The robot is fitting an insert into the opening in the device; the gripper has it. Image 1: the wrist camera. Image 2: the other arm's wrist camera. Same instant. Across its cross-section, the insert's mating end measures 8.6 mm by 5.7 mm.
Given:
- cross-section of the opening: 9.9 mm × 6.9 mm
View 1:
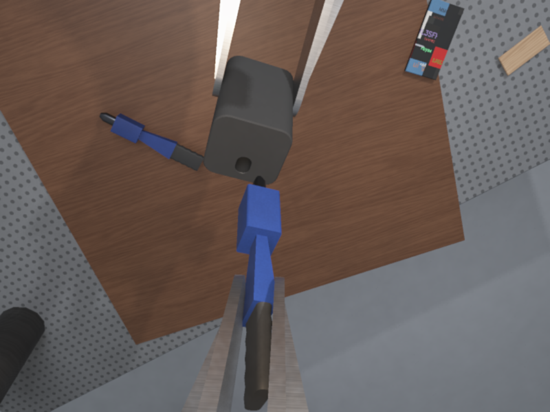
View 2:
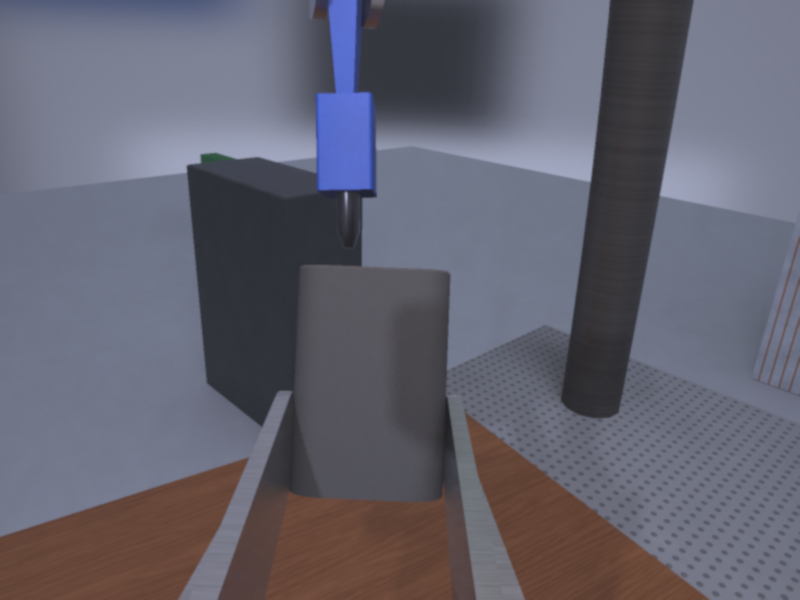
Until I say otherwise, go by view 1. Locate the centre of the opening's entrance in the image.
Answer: (243, 165)
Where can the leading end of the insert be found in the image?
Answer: (258, 179)
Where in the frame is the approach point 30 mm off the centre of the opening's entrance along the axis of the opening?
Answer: (236, 212)
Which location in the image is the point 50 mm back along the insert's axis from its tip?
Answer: (258, 266)
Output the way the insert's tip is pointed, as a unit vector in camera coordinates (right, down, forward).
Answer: [-0.03, -0.69, 0.72]
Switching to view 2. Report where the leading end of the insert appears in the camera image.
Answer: (348, 248)
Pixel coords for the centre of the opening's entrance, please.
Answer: (377, 274)
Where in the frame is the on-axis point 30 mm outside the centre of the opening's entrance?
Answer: (382, 161)
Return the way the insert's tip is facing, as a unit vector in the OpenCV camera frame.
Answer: [0.01, 1.00, 0.02]
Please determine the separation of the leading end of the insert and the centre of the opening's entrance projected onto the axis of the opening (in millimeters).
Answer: 6.7 mm
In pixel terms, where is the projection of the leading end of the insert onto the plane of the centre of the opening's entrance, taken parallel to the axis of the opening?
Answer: (347, 273)
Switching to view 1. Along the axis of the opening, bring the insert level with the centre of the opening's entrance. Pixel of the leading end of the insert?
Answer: (259, 169)
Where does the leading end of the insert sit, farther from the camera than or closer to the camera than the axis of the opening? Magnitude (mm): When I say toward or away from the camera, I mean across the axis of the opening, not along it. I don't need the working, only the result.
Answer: Farther, 1.3 mm
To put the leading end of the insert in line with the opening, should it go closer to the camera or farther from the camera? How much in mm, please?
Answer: Closer, 1.3 mm
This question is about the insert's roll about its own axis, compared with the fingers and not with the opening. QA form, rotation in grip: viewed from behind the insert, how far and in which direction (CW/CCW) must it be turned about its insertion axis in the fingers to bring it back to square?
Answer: 17° CCW
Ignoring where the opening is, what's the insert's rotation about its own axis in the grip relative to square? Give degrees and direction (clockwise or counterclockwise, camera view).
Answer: 17° clockwise
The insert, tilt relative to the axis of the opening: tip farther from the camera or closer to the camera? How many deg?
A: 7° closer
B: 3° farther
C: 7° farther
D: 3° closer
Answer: B
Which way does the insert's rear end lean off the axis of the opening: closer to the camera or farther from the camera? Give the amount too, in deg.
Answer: Closer, 3°
